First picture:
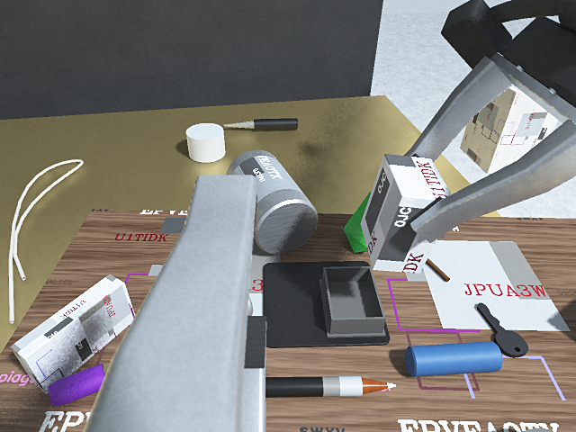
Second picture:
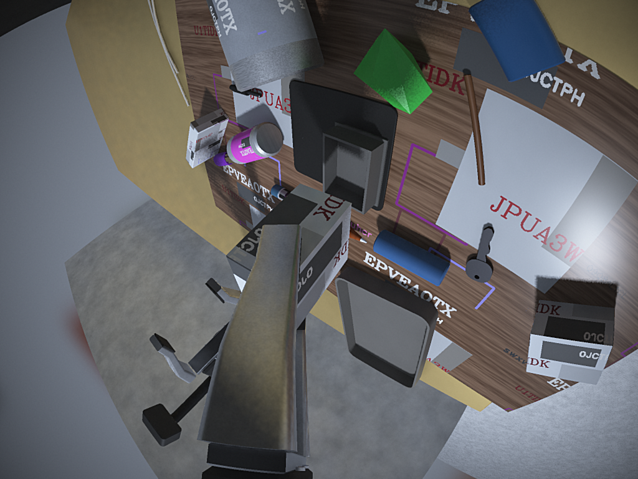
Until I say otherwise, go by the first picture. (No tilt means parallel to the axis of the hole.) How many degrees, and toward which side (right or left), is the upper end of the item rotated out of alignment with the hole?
7.9° to the right
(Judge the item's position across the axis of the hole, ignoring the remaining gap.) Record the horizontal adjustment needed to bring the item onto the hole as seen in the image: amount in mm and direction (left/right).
19 mm left
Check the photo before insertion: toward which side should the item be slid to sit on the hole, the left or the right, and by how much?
The left, 19 mm
